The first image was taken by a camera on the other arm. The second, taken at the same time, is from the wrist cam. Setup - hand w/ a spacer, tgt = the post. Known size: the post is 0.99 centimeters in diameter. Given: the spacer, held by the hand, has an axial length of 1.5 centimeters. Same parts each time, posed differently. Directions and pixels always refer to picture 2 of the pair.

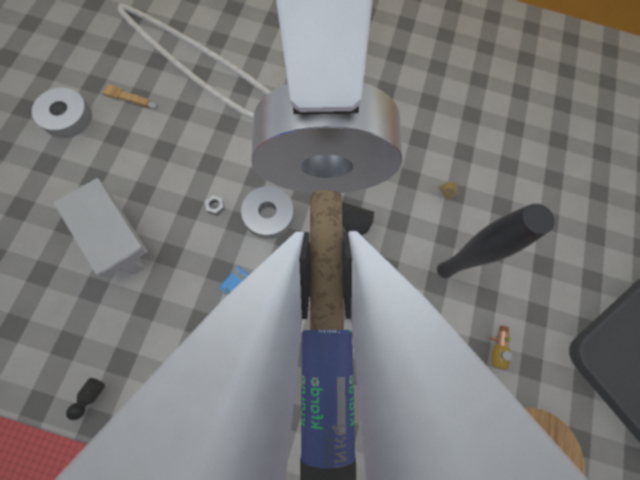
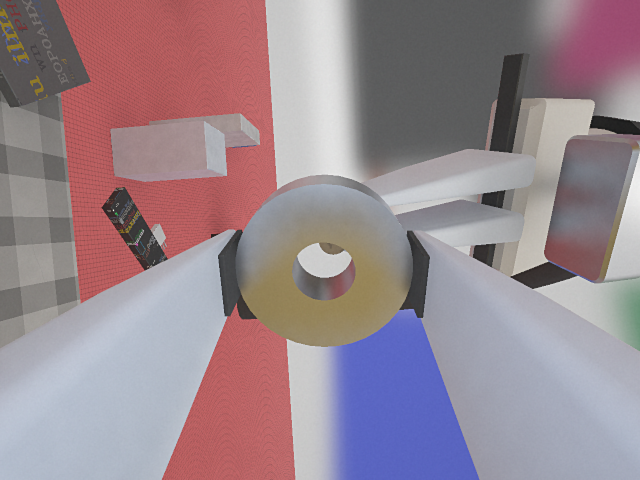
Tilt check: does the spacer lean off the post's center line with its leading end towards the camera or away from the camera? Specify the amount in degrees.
0°
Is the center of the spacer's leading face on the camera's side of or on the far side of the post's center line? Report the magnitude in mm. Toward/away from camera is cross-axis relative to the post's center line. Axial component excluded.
0.3 mm to the camera's side

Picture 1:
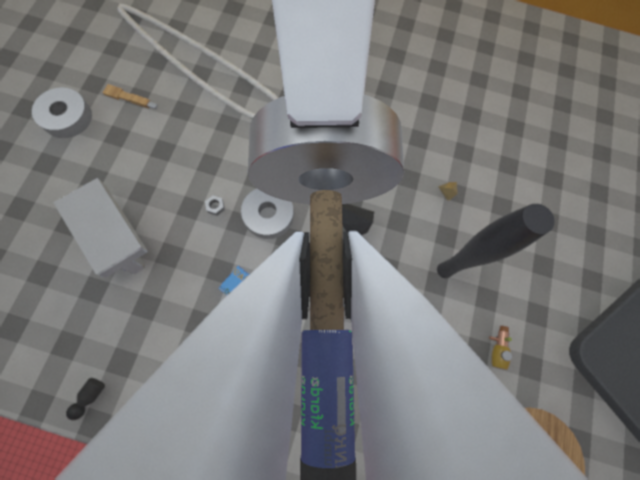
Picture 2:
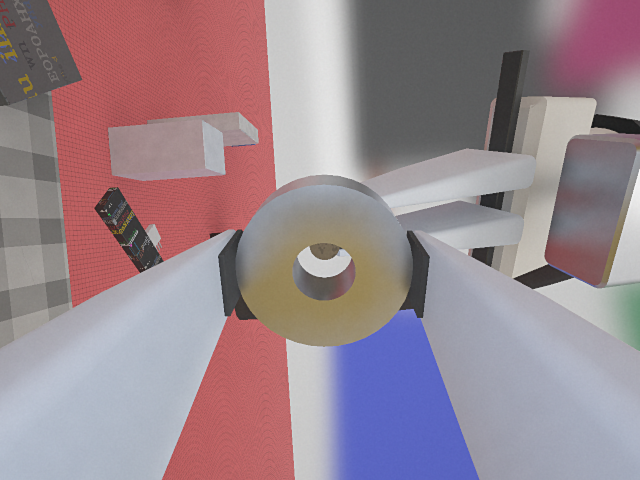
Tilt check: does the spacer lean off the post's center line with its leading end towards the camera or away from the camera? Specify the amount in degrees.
0°
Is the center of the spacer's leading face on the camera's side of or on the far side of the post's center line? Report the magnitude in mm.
0.0 mm

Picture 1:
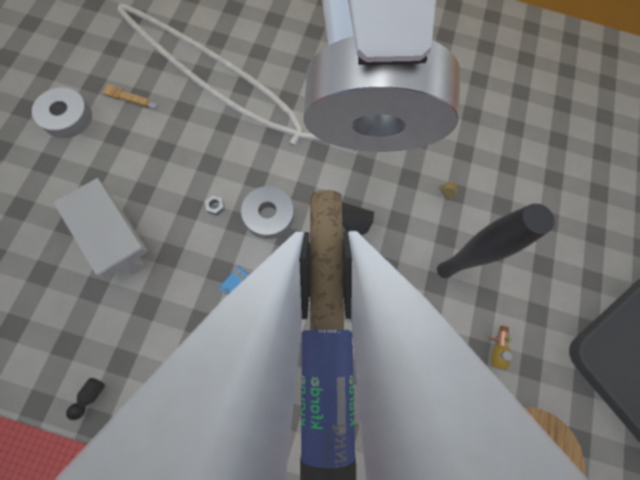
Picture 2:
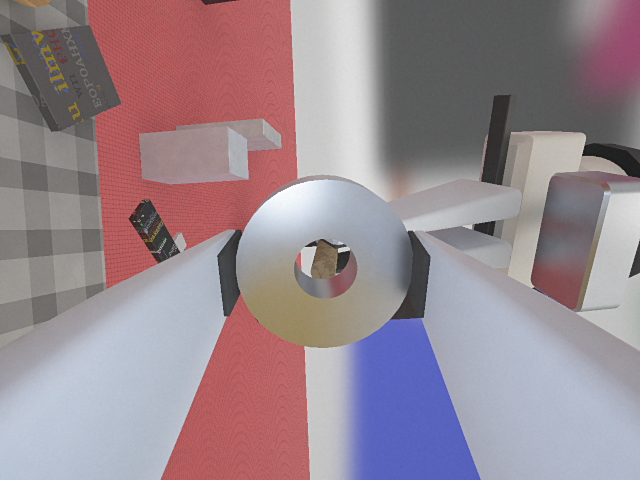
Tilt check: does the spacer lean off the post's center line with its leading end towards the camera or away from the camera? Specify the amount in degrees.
6° away
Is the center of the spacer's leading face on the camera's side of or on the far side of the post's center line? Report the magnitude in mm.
17.0 mm to the camera's side
